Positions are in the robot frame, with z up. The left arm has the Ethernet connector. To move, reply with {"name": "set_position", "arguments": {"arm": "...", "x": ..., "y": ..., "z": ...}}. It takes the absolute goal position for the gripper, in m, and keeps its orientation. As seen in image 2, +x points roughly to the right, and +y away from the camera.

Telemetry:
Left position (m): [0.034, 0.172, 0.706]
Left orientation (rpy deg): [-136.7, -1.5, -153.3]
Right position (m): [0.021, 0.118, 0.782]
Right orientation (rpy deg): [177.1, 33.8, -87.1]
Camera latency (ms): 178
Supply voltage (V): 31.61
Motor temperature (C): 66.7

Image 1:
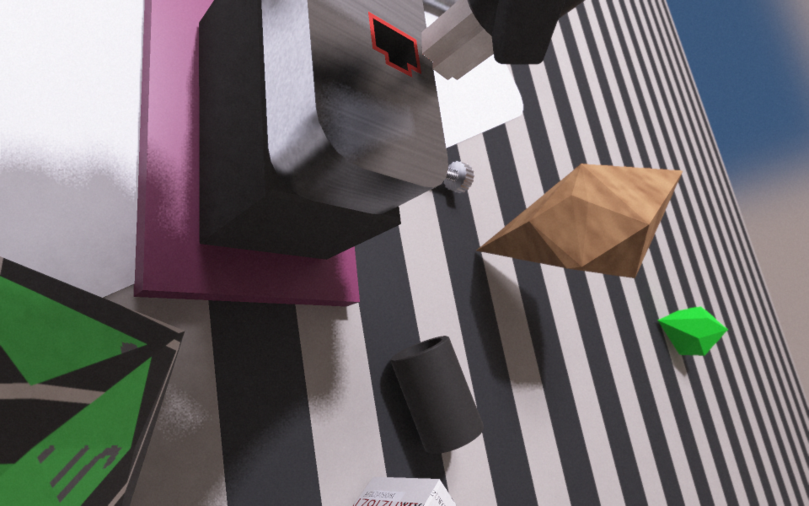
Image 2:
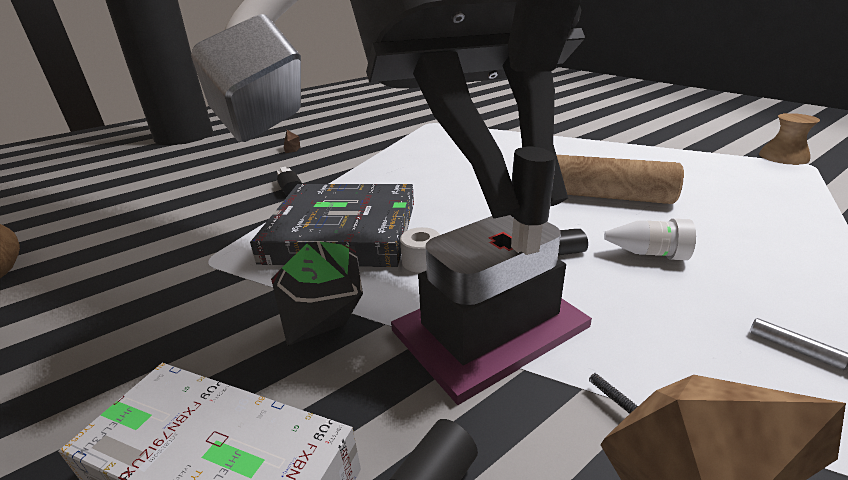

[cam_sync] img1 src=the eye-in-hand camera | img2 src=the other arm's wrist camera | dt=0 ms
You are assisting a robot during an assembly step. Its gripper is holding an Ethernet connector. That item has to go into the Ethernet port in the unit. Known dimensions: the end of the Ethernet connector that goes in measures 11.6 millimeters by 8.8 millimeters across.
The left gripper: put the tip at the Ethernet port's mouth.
{"name": "set_position", "arguments": {"arm": "left", "x": 0.027, "y": 0.181, "z": 0.704}}
